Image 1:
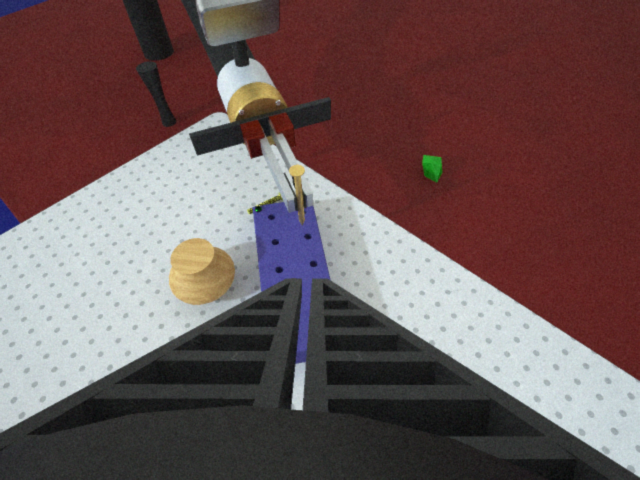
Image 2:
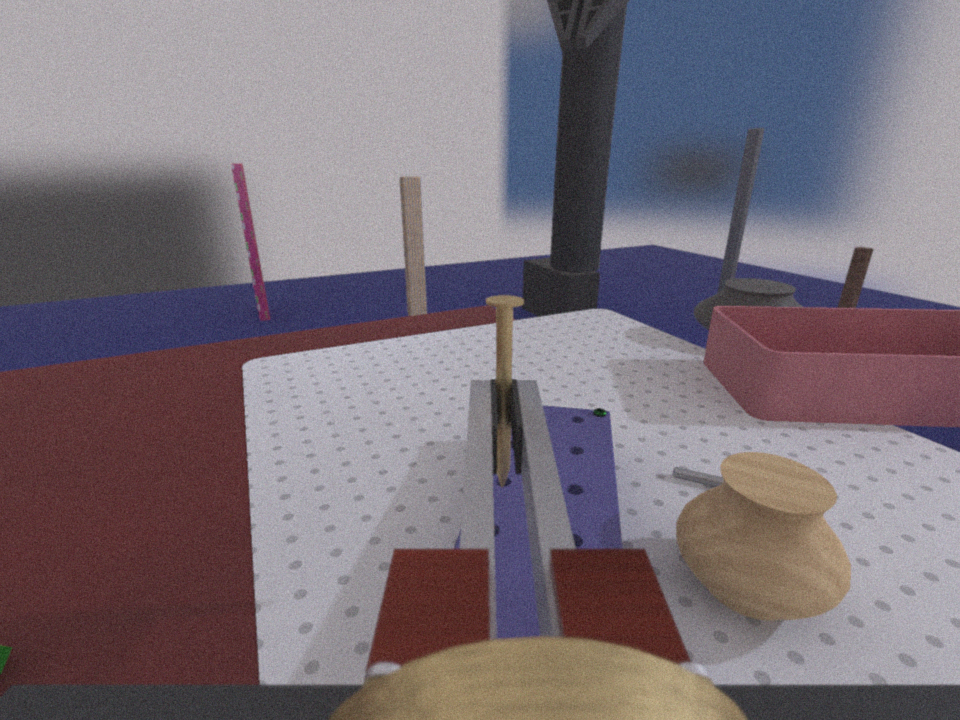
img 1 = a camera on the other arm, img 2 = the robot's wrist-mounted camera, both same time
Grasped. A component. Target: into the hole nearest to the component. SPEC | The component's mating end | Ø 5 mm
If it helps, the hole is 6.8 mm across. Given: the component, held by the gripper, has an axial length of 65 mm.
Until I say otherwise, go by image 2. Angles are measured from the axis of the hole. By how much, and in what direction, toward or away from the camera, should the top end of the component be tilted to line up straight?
2° toward the camera
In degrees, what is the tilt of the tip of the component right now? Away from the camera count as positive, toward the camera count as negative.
-2°
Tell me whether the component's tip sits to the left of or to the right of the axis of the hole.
Right
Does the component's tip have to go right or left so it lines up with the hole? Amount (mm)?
Left, 4 mm
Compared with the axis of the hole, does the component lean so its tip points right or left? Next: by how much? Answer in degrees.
0°
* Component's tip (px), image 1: [302, 225]
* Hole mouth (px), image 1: [308, 236]
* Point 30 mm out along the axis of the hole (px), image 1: [305, 214]
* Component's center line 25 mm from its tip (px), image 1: [300, 206]
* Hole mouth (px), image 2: [490, 529]
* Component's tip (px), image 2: [502, 487]
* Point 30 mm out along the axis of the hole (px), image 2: [490, 458]
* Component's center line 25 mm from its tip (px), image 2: [503, 421]
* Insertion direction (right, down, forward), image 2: [0.00, 0.92, 0.39]
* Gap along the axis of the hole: 18 mm
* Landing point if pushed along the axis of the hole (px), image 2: [501, 529]
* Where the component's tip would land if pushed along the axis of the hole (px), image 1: [303, 238]
